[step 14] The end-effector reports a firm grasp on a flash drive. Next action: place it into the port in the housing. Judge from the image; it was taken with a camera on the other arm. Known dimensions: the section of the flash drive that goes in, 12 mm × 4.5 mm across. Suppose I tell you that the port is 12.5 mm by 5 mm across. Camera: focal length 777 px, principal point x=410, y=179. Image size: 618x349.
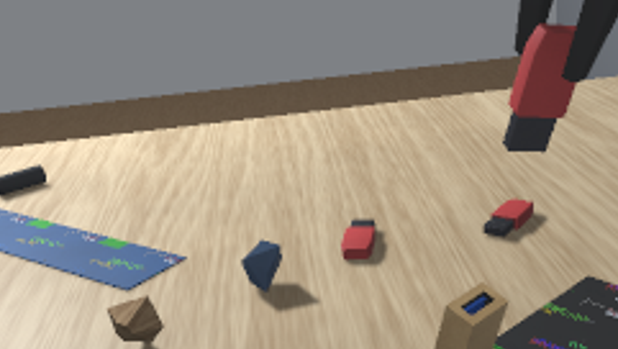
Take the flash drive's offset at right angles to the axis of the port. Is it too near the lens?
No

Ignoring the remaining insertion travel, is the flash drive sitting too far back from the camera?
Yes.

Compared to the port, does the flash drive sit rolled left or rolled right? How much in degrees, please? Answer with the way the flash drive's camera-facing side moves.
31° left

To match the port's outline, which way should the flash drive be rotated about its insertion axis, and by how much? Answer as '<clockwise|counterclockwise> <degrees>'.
counterclockwise 31

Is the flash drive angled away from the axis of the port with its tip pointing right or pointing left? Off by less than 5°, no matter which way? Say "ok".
ok

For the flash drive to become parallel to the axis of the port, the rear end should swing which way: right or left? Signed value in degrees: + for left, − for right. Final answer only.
1

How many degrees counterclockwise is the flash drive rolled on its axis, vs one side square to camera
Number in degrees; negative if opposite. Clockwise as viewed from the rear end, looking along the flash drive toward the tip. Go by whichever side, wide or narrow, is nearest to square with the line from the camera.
32

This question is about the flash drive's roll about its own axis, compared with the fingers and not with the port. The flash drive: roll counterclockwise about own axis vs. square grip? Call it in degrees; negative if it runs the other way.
-31
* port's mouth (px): x=477, y=303
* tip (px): x=524, y=147
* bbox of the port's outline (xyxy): [459, 291, 495, 316]
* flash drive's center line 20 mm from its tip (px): x=544, y=85
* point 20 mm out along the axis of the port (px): x=492, y=255
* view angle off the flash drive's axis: 61°
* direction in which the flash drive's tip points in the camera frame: [-0.19, 0.82, 0.55]
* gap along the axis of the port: 58.0 mm
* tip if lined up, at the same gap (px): x=523, y=151
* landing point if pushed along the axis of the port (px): x=478, y=298
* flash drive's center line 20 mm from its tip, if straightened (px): x=542, y=85
